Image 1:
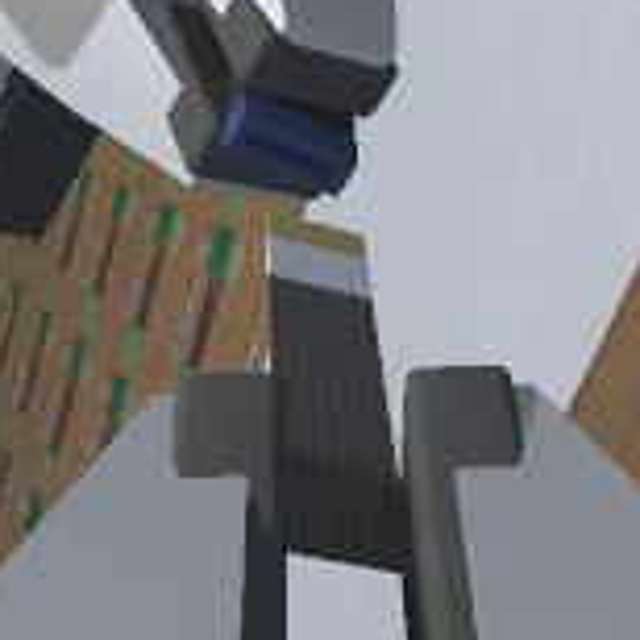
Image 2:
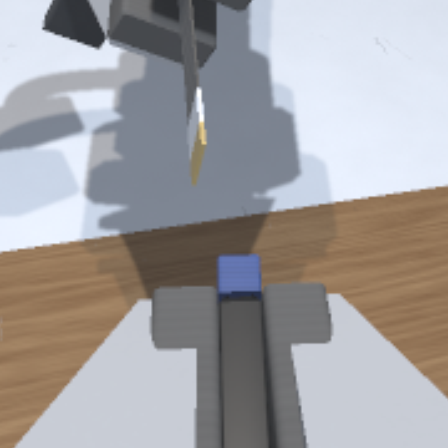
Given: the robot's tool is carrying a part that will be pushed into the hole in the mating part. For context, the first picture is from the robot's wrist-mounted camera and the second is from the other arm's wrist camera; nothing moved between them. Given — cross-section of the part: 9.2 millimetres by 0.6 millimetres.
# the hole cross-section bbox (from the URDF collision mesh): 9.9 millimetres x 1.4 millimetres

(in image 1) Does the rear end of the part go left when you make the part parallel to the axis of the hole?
yes

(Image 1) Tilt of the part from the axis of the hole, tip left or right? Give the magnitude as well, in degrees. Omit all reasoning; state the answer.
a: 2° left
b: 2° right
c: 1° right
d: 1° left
a

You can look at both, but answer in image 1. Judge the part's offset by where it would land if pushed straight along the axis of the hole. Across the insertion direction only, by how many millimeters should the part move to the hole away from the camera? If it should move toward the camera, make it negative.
+4.1 mm

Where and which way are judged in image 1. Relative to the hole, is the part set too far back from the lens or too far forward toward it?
Too far forward toward the lens, 4.1 mm.
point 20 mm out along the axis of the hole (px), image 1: (291, 276)

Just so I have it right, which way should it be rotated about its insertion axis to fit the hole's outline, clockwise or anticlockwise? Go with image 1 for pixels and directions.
Clockwise

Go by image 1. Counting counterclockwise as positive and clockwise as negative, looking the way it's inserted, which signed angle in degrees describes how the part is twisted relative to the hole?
9°

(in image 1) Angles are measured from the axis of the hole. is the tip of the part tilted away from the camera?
yes

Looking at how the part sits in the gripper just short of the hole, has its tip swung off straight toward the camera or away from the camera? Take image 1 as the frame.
Its tip has swung 3° away from the camera.
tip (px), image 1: (315, 225)
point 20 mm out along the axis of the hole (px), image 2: (232, 153)
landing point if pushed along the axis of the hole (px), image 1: (312, 123)
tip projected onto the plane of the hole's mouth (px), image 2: (199, 282)
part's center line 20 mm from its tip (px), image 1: (327, 362)
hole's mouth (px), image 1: (290, 158)
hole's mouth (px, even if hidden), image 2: (237, 281)
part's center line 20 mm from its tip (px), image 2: (189, 60)
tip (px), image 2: (198, 165)
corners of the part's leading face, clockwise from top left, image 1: (267, 210), (363, 235), (361, 240), (265, 216)
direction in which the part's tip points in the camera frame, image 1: [-0.13, -0.45, 0.88]

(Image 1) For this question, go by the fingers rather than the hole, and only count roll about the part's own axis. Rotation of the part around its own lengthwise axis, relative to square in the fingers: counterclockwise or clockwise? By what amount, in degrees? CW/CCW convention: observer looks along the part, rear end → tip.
clockwise, 19°

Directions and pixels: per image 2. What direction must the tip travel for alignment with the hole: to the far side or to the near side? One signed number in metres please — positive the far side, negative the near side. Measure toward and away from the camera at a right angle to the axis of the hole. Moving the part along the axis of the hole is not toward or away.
0.0001

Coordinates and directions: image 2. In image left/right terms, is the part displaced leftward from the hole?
Yes
